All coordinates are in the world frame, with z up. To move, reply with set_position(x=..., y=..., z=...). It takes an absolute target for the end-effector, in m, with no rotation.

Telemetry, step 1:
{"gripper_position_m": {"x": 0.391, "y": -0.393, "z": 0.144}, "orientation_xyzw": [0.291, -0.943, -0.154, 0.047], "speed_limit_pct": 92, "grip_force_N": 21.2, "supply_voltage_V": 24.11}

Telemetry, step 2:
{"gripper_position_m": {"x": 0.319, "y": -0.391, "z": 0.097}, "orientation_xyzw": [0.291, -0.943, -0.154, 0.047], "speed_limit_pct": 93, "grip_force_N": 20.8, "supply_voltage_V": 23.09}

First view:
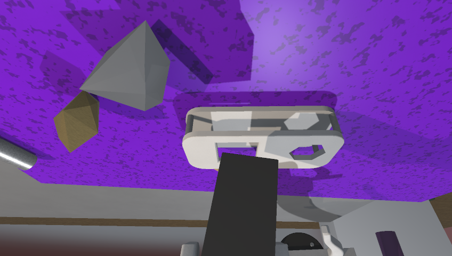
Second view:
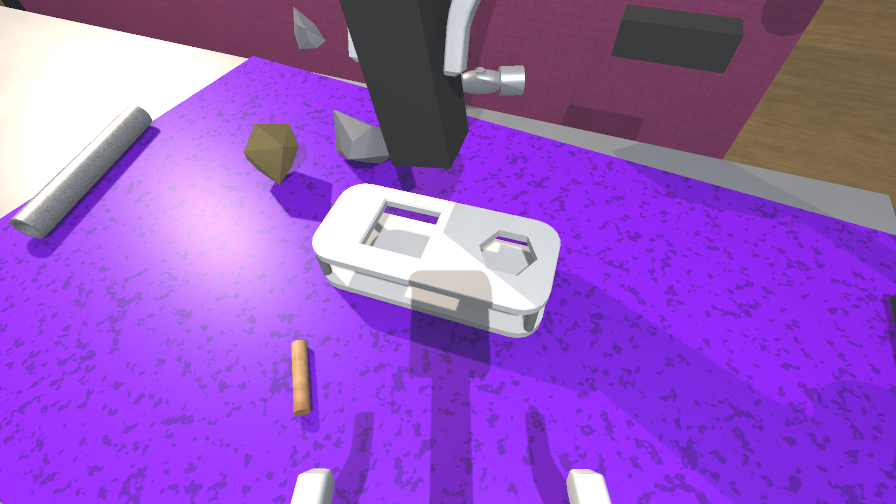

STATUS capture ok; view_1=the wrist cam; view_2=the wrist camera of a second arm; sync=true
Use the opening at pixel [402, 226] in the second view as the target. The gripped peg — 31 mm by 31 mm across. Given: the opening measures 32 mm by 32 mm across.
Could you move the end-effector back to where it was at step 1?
set_position(x=0.391, y=-0.393, z=0.144)
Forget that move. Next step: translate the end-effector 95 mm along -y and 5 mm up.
set_position(x=0.319, y=-0.486, z=0.102)
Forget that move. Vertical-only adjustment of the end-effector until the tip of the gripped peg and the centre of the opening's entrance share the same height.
set_position(x=0.319, y=-0.391, z=0.070)
